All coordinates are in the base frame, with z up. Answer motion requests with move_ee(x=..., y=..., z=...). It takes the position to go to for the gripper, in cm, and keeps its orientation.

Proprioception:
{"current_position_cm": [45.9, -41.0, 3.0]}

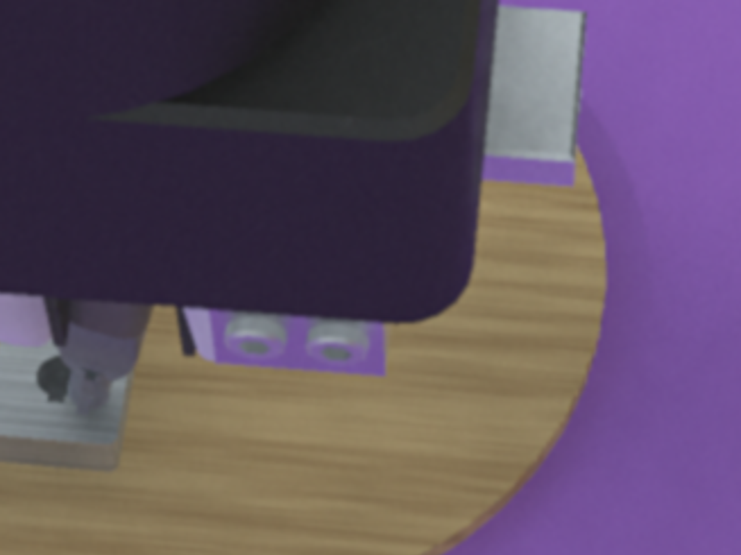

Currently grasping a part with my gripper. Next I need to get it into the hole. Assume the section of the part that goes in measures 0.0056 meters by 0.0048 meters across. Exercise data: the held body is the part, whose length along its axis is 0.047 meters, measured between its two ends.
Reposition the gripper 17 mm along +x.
move_ee(x=47.6, y=-41.0, z=3.0)
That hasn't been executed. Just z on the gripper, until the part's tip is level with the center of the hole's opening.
move_ee(x=45.9, y=-41.0, z=2.9)
